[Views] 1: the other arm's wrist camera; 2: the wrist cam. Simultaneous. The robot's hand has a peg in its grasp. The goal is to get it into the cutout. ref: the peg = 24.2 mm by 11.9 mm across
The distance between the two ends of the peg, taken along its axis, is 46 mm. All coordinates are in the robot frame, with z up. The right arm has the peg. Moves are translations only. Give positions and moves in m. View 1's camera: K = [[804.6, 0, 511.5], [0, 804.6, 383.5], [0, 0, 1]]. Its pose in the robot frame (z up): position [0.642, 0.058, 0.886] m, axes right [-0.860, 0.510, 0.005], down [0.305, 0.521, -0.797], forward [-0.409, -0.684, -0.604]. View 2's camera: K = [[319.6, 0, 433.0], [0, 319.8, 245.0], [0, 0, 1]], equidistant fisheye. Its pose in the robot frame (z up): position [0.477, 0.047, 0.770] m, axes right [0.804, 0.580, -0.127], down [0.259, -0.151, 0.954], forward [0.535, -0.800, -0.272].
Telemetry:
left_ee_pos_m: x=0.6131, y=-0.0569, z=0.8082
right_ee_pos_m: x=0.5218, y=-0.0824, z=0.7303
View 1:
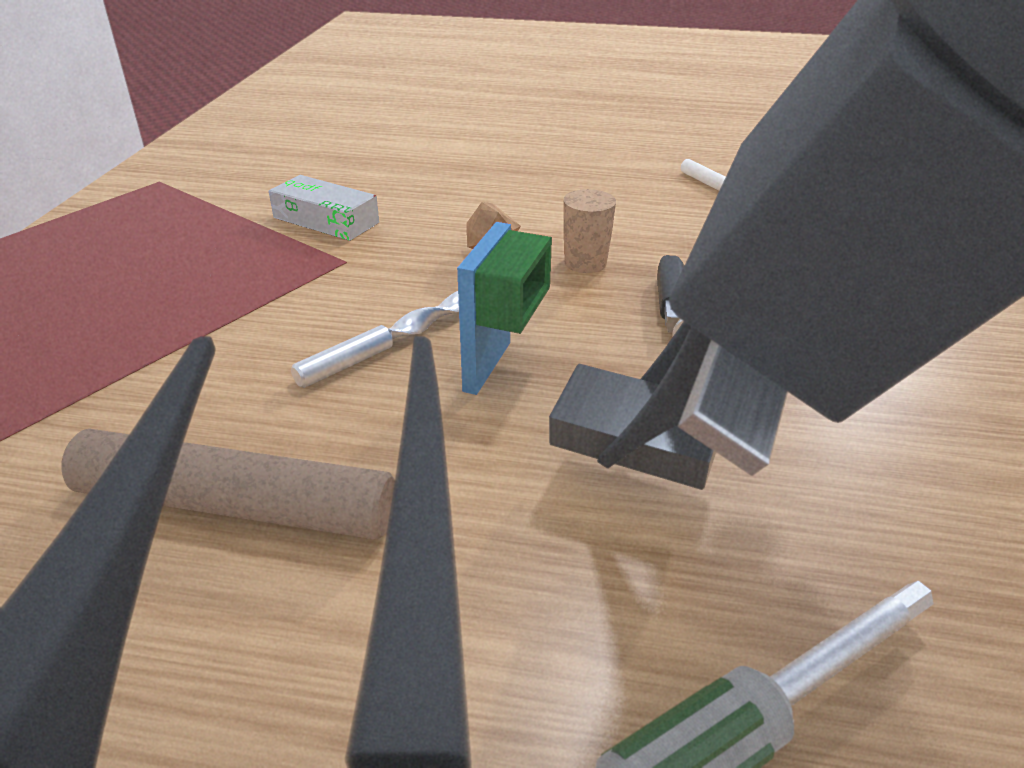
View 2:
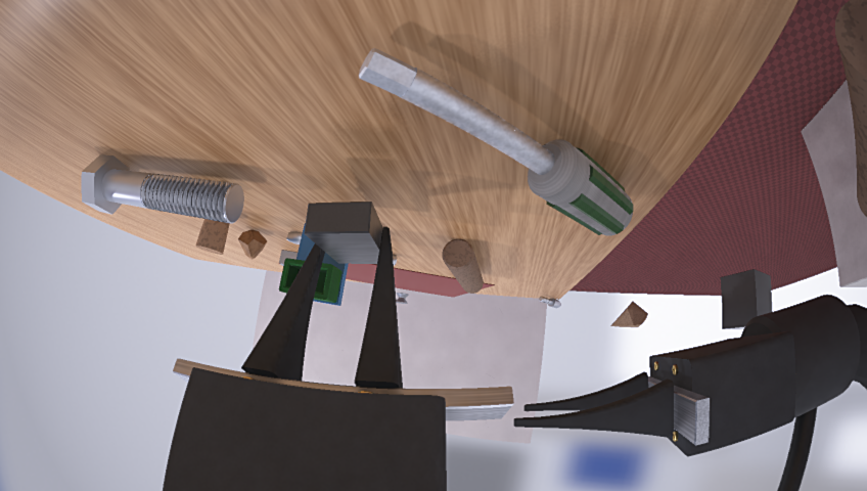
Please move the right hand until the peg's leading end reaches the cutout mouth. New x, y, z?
x=0.5047, y=-0.1254, z=0.7446
